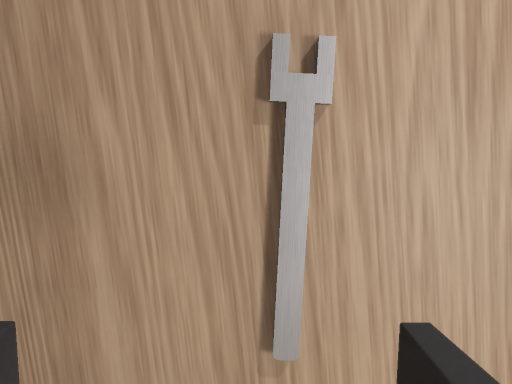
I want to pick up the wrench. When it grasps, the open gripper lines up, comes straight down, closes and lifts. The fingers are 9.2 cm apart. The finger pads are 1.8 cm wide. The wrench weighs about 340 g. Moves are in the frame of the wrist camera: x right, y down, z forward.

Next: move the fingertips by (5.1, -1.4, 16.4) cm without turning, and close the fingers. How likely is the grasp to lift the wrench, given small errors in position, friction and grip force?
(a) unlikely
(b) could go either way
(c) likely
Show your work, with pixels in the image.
Open fingertips: (245, 232) and (385, 232)
Their height above the table: 0.6 cm
Way in: clear.
The fingers overlap it by 0.5 cm from their tips.
Width at the pads: 1.8 cm
Once gripped, the pads press on it about 5° from head-on.
Weight: about 340 g
Center of mass: (294, 189), 2.8 cm horizontally from the middle of where it's gripped
The pads can hold that.
Answer: c
